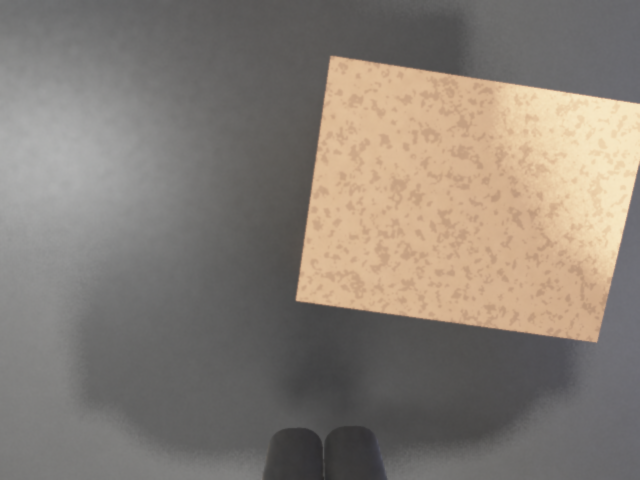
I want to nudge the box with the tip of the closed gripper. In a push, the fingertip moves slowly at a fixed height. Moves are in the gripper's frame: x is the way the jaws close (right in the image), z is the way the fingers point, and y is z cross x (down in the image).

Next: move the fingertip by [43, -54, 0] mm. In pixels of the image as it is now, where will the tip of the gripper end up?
[501, 217]

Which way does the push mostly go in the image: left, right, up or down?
up

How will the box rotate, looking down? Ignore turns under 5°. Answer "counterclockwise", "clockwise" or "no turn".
counterclockwise

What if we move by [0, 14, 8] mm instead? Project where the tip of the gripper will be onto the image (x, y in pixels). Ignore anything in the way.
[324, 474]

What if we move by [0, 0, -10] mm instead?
[324, 472]
